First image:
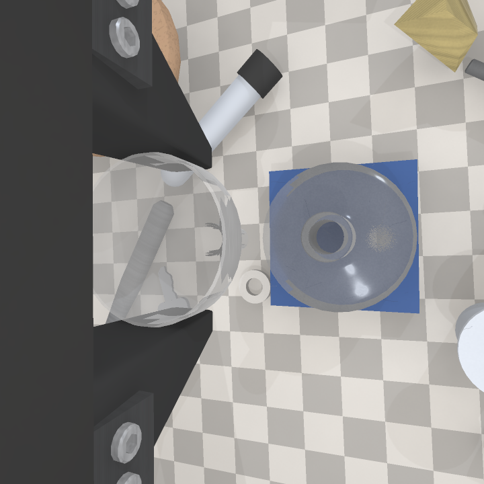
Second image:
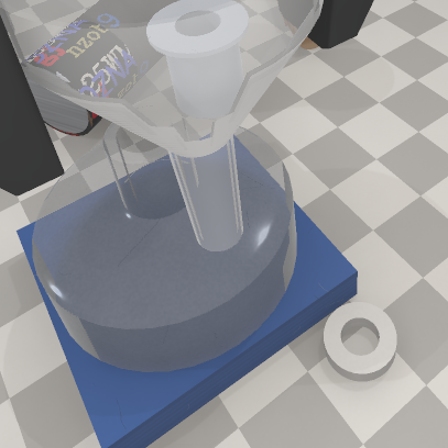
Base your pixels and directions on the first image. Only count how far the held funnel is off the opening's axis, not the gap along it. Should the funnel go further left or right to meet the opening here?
right
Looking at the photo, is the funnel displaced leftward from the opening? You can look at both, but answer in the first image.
Yes
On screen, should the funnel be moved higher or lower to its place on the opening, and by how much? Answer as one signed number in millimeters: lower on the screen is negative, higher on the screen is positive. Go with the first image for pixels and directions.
+0.8 mm
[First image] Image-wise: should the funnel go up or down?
Up
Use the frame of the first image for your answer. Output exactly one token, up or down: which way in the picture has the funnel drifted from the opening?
down
